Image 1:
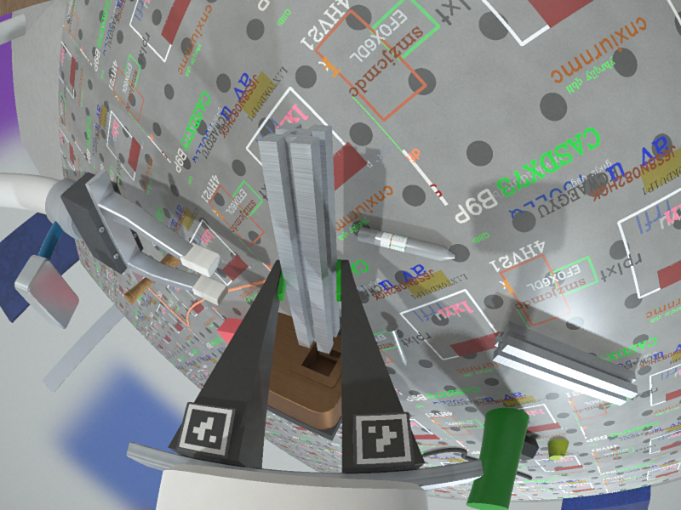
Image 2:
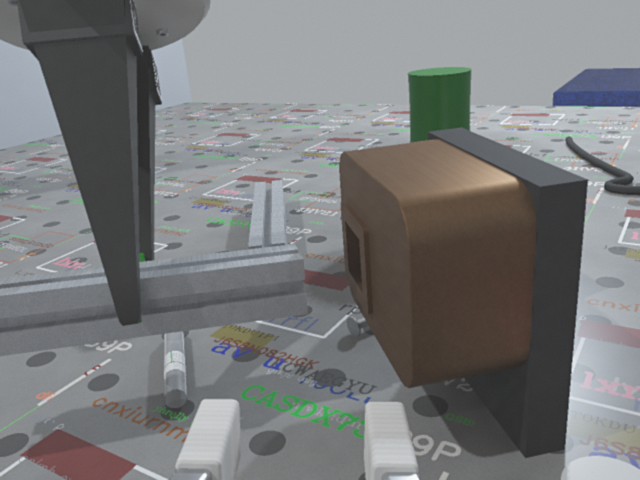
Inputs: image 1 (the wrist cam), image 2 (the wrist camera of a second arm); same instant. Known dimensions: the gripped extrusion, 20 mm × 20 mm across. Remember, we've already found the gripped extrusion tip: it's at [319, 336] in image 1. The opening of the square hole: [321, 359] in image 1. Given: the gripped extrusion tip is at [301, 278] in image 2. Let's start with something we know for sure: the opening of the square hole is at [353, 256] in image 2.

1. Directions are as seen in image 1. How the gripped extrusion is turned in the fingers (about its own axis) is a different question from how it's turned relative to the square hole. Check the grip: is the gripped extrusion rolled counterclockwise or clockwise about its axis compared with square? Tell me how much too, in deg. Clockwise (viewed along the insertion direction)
19° clockwise
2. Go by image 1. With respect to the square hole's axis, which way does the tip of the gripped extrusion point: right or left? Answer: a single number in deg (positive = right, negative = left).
1
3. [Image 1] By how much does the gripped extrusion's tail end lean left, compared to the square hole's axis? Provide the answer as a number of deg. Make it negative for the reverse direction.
1
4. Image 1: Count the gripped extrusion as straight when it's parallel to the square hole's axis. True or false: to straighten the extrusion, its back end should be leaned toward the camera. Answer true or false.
false
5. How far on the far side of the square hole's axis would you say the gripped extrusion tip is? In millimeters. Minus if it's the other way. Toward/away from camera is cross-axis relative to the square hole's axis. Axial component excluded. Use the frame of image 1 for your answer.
4.8
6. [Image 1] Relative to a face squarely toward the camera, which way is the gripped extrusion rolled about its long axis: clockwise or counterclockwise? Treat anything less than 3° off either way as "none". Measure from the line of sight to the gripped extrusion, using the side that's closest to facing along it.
Clockwise
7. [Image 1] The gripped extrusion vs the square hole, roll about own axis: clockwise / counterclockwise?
Counterclockwise
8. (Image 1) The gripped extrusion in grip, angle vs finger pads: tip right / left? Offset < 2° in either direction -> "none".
none
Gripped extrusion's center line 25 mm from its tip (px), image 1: [316, 312]
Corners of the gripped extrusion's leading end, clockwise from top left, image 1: [311, 320], [339, 328], [329, 353], [299, 344]
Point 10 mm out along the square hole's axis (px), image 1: [320, 351]
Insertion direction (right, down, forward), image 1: [0.01, 0.76, 0.65]
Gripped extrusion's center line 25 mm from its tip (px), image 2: [230, 286]
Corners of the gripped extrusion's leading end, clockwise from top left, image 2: [294, 244], [303, 258], [307, 314], [298, 295]
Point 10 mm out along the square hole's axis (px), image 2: [326, 260]
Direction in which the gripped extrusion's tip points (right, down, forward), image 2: [0.98, -0.11, 0.17]
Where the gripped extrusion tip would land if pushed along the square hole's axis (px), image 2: [355, 269]
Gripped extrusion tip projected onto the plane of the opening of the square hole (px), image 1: [321, 353]
